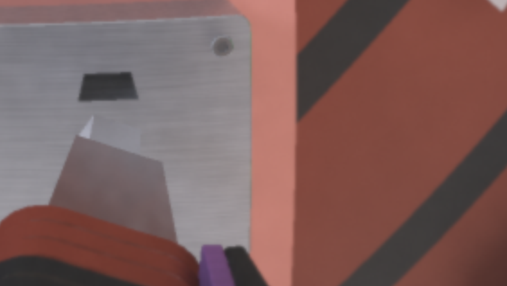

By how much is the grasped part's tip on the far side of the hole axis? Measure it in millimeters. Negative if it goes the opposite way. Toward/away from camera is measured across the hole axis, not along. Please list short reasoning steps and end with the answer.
Tip at [112, 133], hole at [107, 86]
Gap along the axis ≈ 12.2 mm
Pushed straight in, it lands at [112, 113]
Its miss has a component of 26.8 px away from the camera
Scale that way ≈ 5.24 px/mm
Offset = 26.8 / 5.24 = 5.1 mm
Final answer: 5.1
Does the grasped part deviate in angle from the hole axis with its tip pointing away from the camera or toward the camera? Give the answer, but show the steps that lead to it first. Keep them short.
Tip at [112, 133]
30 mm back along its center line: [100, 225]
If it were straight, that would be at [114, 199]
The difference has a component of 25.8 px away from the camera
At about 6.66 px/mm, that's 25.8 / 6.66 = 3.9 mm
Its tail end leans asin(3.9 / 30) = 7° that way, so its tip points toward the camera
Final answer: Toward
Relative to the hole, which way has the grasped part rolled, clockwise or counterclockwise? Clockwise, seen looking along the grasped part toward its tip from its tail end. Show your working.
Across its tip, its midline runs from [84, 124] to [140, 142]
Matched to the hole, that would run from [83, 133] to [142, 133]
So it's rolled about 21° clockwise
Final answer: Clockwise
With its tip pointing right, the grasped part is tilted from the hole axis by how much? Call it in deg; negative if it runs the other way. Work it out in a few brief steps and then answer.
Tip at [112, 133]
30 mm back along its center line: [100, 225]
If it were straight, that would be at [114, 199]
The difference has a component of 13.8 px left
At about 7.52 px/mm, that's 13.8 / 7.52 = 1.8 mm
Its tail end leans asin(1.8 / 30) = 3° that way, so its tip points right
Final answer: 3
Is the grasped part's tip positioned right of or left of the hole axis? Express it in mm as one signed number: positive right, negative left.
0.7
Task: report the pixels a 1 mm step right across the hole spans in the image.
5.6
